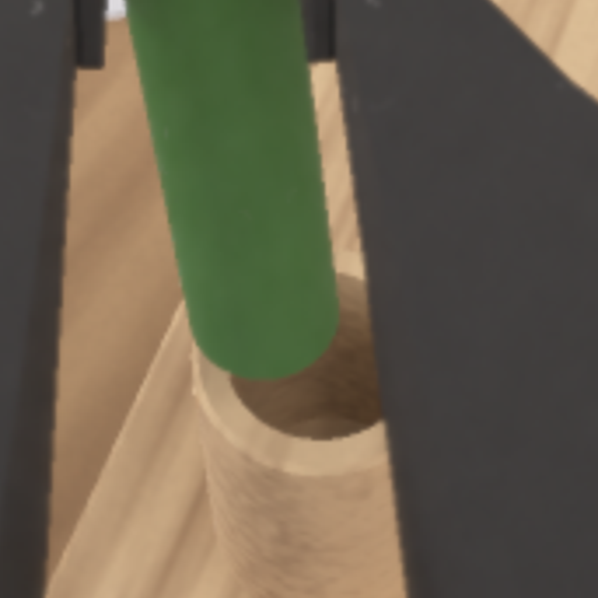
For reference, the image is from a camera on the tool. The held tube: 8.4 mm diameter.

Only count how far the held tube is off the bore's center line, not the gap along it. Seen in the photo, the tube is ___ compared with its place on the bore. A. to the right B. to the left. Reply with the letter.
B
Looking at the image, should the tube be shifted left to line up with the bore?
No
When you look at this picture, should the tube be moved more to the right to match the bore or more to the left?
right
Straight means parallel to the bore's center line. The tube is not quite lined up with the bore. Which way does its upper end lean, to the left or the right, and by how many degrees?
To the left, 1.8°
